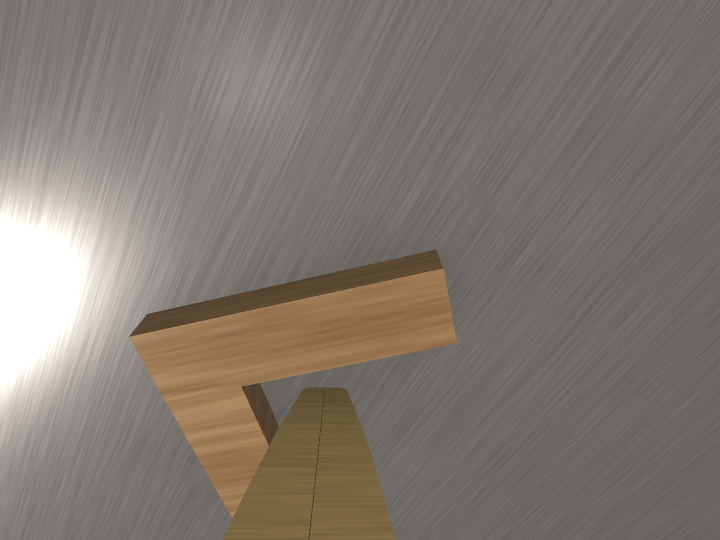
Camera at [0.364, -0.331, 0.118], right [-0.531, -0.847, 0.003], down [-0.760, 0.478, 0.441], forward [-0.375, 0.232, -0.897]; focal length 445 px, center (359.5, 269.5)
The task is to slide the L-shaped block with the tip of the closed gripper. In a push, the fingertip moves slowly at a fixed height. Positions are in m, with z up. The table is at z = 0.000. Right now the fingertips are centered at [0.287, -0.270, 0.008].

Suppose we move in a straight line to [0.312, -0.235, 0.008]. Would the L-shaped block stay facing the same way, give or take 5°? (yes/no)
yes

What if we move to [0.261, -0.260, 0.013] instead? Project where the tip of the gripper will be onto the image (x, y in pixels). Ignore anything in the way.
[343, 467]
